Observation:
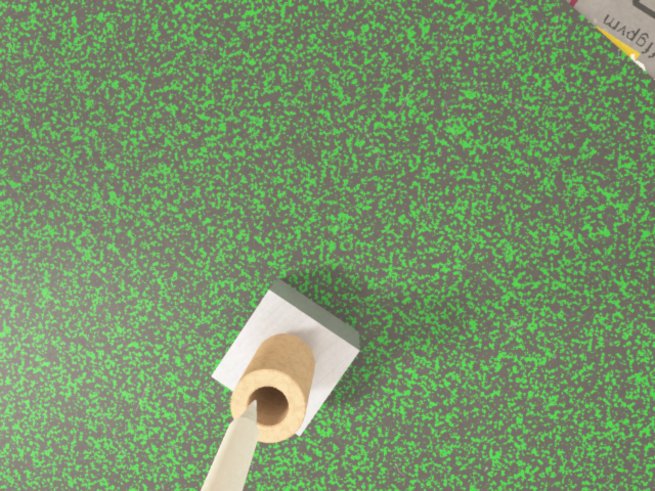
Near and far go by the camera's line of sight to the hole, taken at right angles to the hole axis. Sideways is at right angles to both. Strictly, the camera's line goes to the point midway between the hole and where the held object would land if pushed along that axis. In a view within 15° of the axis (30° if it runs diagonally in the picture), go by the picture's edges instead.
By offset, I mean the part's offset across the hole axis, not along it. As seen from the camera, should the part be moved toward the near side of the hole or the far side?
far

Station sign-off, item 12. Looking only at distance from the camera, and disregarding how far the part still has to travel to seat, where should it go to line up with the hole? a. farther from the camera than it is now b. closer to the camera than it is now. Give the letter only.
a

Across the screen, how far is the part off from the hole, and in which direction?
3.8 mm to the left

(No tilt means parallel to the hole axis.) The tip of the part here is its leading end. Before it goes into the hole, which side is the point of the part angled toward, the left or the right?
It's angled toward the left.

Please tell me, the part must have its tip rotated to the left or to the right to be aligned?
To the right.

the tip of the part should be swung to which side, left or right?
right
